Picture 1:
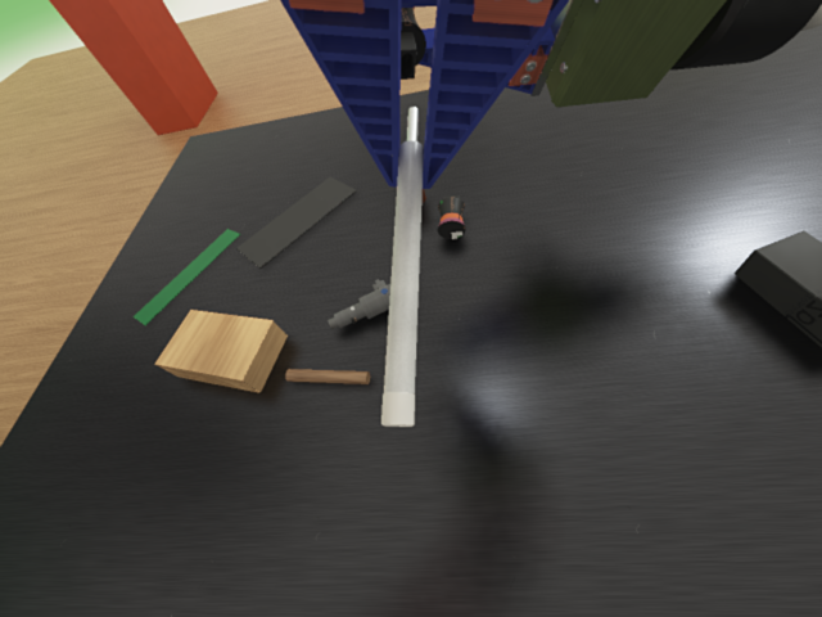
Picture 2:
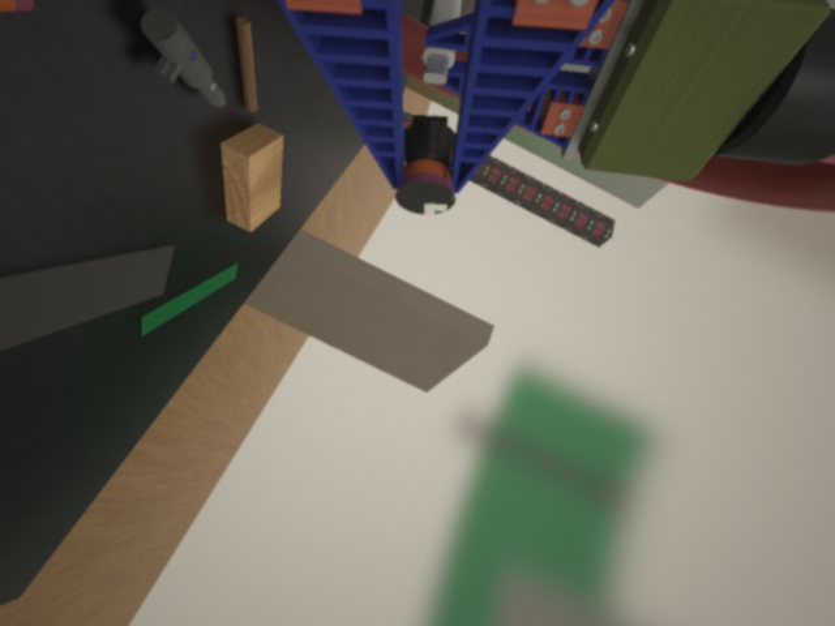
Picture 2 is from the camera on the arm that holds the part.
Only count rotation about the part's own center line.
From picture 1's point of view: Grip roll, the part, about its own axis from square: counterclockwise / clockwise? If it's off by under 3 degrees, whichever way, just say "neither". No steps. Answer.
neither
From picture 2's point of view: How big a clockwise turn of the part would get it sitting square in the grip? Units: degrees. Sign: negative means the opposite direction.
1
